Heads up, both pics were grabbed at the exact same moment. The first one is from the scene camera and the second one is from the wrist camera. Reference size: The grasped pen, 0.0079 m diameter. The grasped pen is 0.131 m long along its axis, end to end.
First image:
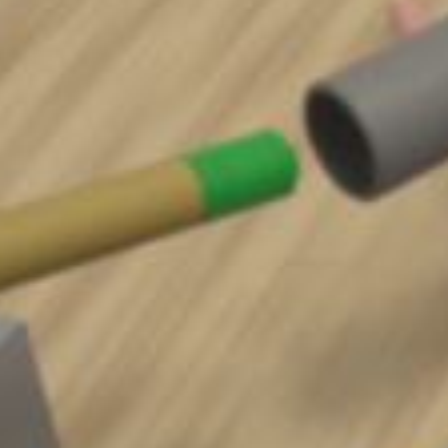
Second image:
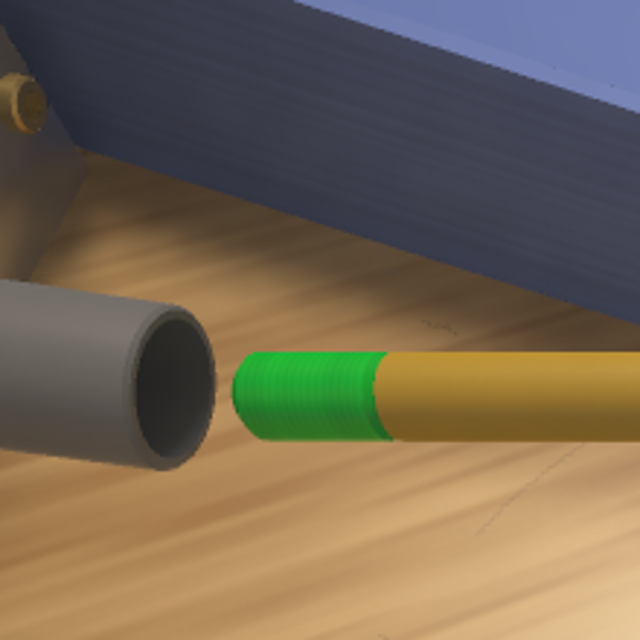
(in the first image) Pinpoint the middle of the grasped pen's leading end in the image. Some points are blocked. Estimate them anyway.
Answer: (283, 160)
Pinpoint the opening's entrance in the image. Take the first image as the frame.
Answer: (340, 143)
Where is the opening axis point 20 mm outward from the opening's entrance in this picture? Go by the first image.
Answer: (187, 223)
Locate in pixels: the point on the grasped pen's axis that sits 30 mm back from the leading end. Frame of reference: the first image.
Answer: (39, 238)
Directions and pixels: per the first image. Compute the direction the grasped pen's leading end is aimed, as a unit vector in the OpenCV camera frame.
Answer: [0.67, -0.22, 0.71]
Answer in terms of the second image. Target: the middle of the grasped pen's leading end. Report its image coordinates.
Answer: (253, 396)
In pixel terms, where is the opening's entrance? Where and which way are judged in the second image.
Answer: (175, 389)
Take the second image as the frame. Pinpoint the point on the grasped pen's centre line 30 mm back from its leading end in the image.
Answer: (587, 396)
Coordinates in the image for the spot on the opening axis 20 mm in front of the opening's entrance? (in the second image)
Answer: (411, 422)
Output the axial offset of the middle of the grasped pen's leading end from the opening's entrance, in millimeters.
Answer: 7.0 mm
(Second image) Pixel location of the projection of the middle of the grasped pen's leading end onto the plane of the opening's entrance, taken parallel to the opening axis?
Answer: (167, 384)
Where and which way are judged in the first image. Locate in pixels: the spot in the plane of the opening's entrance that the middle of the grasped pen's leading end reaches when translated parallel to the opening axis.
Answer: (335, 133)
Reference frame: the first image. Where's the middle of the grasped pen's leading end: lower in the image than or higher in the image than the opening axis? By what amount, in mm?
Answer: higher, 1.2 mm
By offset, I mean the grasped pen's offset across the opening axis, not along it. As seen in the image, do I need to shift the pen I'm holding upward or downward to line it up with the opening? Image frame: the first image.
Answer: downward
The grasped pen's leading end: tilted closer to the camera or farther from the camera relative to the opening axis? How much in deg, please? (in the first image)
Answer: farther, 8°
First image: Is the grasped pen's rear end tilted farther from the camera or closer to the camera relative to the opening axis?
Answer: closer
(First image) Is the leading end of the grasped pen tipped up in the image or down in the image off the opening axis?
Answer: down
